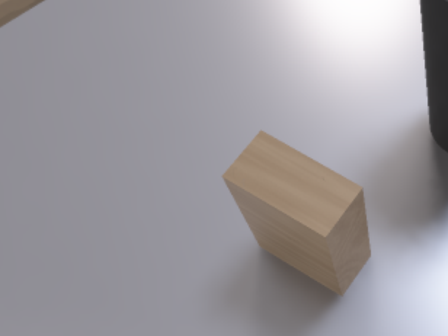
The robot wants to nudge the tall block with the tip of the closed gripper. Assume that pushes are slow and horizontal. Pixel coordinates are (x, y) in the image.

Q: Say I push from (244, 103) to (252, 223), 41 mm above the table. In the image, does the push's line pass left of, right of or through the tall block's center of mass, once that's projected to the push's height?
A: Left of it

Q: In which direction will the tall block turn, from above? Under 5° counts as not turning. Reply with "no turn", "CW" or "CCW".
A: CCW
